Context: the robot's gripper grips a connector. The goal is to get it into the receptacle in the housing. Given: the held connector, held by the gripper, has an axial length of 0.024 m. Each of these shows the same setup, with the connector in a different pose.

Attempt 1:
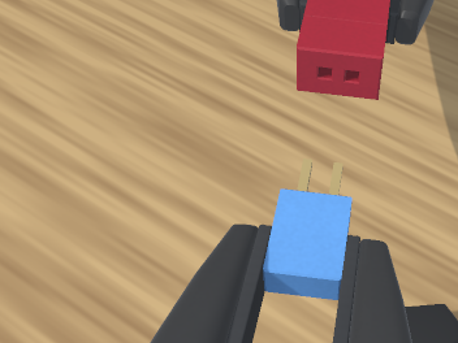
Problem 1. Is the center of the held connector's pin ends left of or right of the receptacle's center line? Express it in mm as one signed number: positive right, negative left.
0

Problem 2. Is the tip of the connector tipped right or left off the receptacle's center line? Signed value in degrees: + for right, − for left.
0

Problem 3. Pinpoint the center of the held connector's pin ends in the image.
x=323, y=163

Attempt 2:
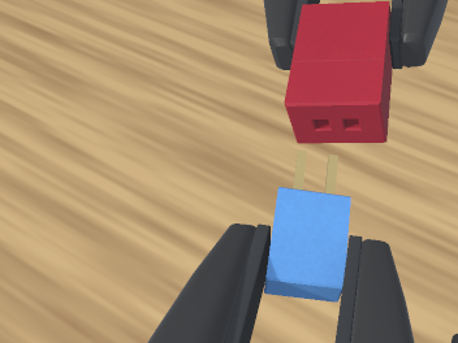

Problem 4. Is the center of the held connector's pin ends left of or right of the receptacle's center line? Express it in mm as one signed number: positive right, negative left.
-2

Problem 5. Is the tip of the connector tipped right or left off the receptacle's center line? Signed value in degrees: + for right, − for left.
-2

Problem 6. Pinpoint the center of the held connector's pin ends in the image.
x=317, y=155

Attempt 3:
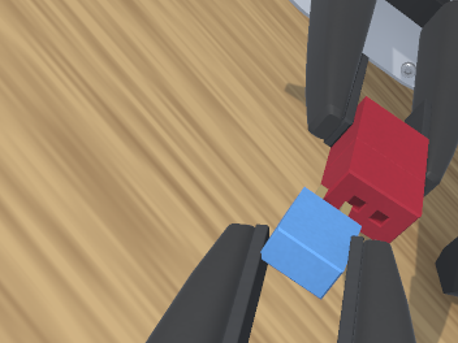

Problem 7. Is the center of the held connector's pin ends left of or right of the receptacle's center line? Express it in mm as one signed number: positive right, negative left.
-6

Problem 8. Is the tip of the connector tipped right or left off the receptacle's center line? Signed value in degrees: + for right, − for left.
6

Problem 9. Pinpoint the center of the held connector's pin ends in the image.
x=334, y=198

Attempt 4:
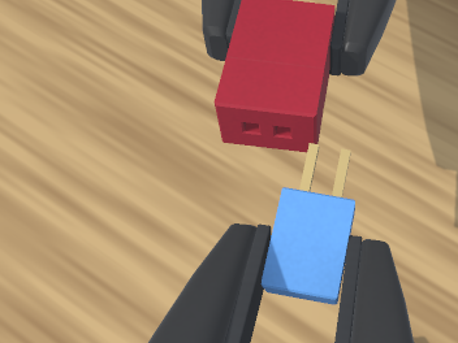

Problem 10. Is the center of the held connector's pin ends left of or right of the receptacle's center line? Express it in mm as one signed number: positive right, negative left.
10

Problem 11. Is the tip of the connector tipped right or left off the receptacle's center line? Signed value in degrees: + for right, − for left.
2

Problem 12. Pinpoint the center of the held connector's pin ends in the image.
x=330, y=148

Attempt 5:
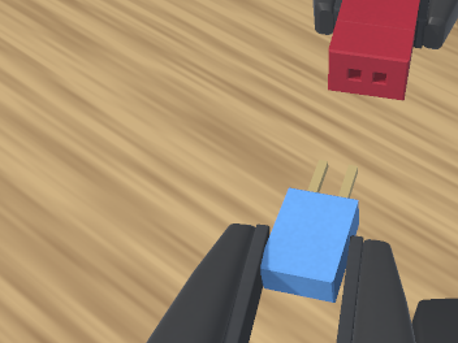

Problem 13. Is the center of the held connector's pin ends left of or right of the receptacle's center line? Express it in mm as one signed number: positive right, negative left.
-1

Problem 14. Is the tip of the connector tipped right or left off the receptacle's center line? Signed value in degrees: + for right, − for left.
5

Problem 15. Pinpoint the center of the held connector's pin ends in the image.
x=338, y=165

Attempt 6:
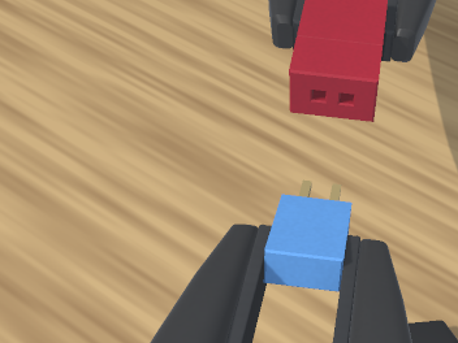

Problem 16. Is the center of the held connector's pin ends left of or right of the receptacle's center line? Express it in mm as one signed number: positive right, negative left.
1

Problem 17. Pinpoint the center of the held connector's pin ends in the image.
x=321, y=186

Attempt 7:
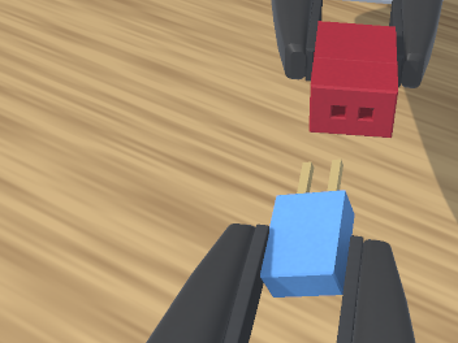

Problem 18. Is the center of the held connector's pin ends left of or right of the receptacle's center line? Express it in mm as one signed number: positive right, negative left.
-5

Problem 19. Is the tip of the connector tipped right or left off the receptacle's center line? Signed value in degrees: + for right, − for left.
4

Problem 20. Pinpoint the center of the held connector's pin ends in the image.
x=323, y=163

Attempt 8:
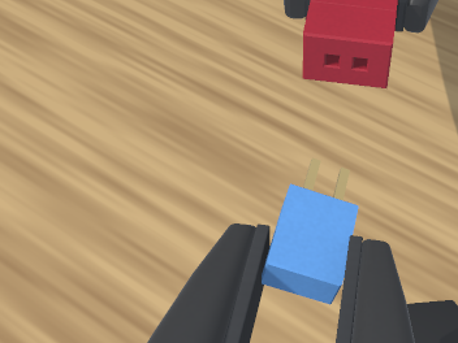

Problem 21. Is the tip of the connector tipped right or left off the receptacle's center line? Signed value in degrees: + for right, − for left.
4

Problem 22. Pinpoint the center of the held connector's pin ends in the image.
x=330, y=166
